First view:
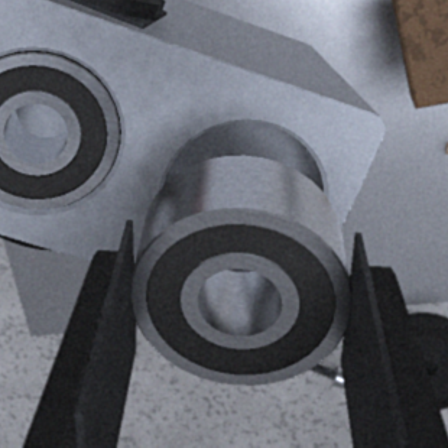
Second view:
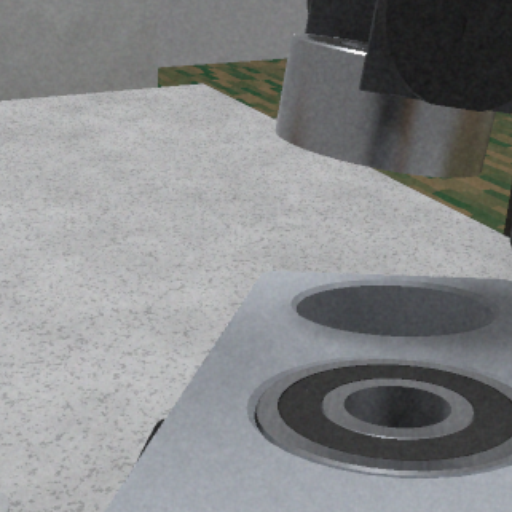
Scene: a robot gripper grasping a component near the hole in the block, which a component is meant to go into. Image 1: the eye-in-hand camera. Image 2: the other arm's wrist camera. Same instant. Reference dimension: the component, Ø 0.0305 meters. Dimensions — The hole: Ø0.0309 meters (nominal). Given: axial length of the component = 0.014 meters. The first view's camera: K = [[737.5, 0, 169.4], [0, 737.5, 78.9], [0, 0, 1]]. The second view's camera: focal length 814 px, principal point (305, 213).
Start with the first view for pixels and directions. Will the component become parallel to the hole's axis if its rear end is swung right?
Yes

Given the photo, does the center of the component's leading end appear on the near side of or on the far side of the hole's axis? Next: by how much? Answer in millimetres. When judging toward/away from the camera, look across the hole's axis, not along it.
Near side, 6 mm

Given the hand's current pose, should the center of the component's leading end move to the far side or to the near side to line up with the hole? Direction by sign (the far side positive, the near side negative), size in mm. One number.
6

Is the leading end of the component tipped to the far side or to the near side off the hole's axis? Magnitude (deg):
Near side, 5.3°

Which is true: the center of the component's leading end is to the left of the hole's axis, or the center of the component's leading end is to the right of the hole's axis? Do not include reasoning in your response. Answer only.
Left

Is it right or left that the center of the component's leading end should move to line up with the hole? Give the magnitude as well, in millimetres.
Right, 2 mm
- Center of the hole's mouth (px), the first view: (243, 200)
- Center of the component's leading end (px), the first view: (241, 242)
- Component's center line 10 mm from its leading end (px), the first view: (240, 284)
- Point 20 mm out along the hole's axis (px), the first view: (260, 253)
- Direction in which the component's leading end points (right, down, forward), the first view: [0.10, -0.40, 0.91]
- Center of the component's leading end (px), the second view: (377, 148)
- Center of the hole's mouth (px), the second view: (394, 304)
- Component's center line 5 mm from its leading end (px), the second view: (384, 115)
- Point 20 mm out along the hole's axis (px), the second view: (398, 178)
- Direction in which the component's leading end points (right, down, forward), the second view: [-0.18, 0.95, 0.26]
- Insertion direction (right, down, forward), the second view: [-0.01, 0.99, 0.16]
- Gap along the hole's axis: 25 mm
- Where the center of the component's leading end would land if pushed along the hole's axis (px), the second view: (373, 313)
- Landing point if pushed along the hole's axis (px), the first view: (223, 177)
